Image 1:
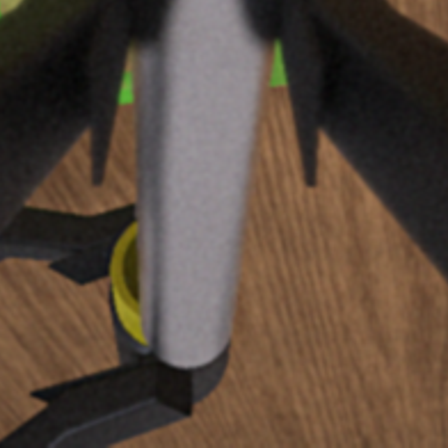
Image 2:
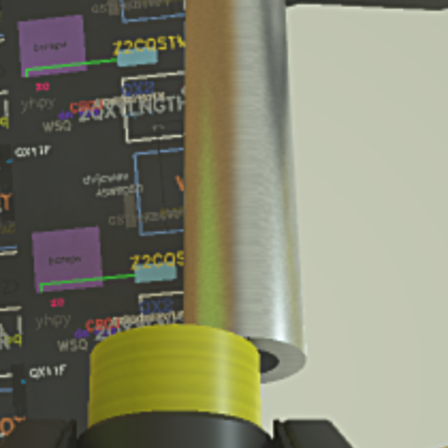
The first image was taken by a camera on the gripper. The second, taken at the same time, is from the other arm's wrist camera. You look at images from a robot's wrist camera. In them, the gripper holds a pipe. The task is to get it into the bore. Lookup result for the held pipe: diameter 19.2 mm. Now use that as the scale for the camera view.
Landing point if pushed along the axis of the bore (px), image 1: [187, 316]
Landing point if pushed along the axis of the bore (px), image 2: [244, 366]
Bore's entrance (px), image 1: [169, 264]

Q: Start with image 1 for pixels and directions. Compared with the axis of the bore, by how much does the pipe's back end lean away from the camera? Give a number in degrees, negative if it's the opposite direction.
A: -1
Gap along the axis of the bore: 0.0 cm

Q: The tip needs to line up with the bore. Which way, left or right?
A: Left

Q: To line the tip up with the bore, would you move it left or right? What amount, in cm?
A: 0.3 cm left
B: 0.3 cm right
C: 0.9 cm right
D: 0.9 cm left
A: A
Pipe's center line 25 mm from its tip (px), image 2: [240, 225]
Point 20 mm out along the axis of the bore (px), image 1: [167, 217]
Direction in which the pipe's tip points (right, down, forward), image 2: [-0.01, 0.93, -0.37]
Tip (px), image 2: [244, 363]
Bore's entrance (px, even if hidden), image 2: [175, 357]

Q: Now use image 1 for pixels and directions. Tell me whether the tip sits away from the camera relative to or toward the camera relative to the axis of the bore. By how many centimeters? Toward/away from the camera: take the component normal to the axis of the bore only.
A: 1.1 cm toward

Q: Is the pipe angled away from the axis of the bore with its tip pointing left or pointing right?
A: Left
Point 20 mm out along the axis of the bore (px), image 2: [175, 239]
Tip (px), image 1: [187, 315]
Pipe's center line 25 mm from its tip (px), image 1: [190, 259]
